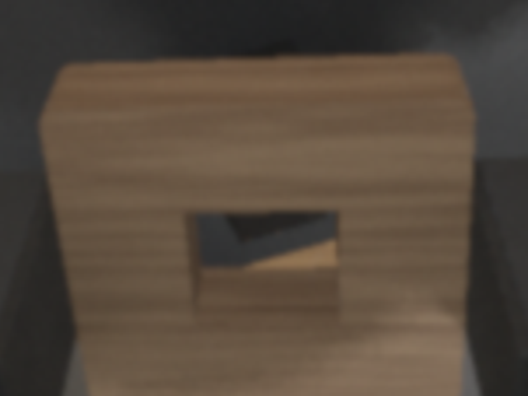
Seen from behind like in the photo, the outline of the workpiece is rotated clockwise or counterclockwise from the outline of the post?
clockwise
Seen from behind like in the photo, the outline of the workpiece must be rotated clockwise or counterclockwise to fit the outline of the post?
counterclockwise
